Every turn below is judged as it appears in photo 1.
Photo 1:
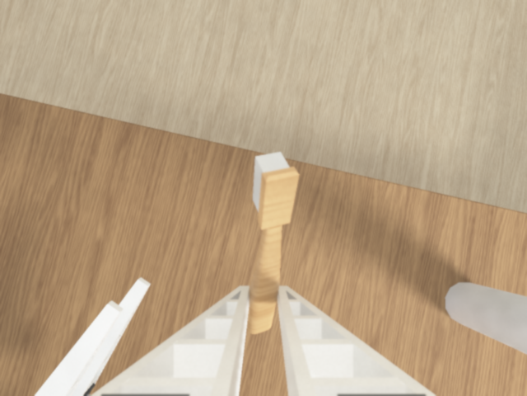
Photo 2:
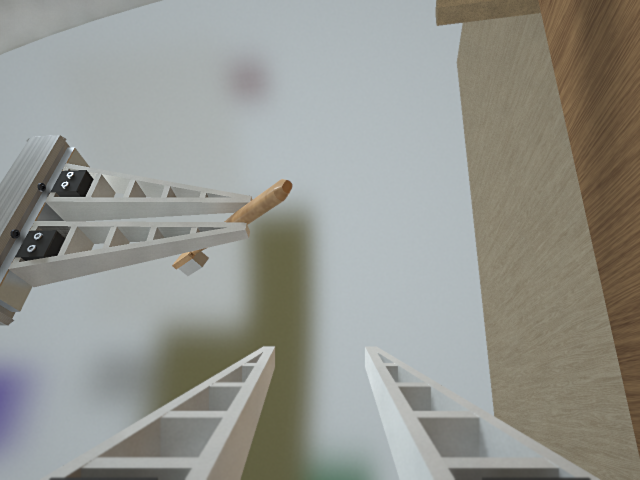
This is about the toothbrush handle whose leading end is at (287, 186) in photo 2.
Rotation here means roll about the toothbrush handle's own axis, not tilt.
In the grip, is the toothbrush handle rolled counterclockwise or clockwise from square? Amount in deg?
counterclockwise, 19.7°
